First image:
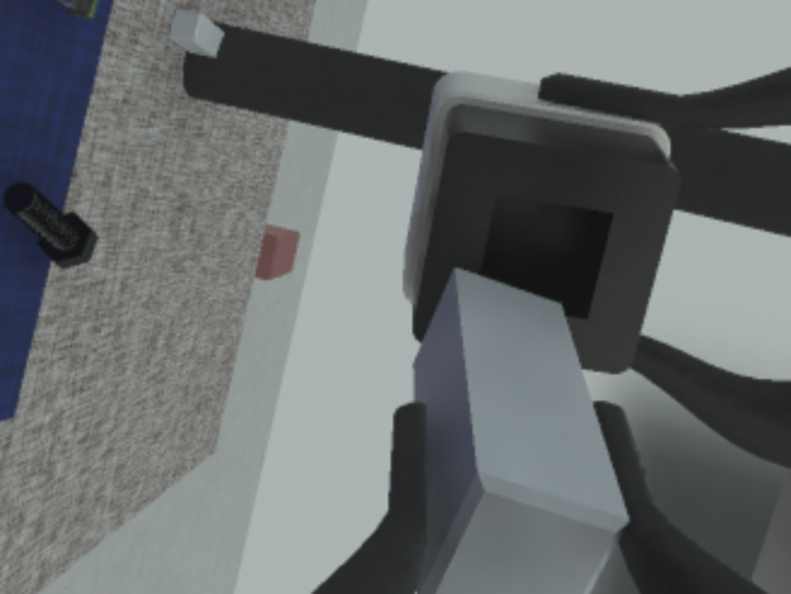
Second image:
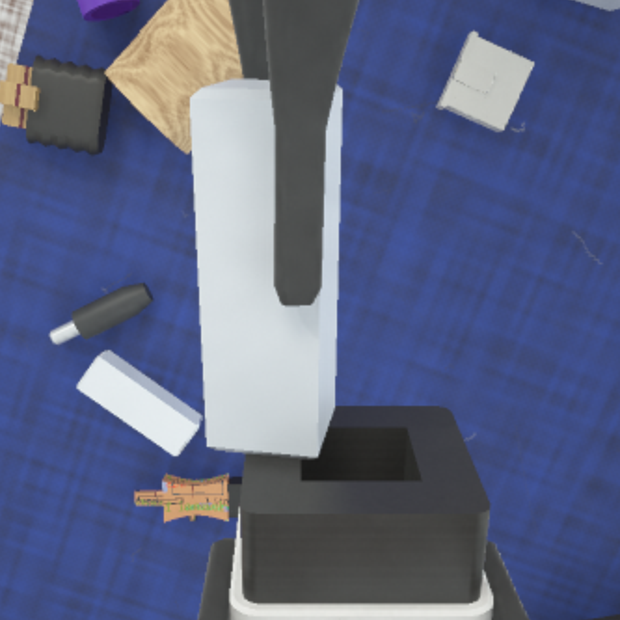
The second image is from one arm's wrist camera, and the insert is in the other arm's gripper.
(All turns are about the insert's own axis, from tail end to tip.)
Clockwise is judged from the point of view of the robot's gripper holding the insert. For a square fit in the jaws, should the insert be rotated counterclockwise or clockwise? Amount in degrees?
counterclockwise, 21.5°
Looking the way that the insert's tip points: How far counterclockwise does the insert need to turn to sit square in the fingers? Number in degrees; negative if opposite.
21.5
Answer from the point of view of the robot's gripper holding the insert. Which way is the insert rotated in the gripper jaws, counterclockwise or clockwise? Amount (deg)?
clockwise, 21.5°
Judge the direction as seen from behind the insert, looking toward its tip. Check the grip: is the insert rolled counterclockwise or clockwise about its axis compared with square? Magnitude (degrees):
clockwise, 21.5°
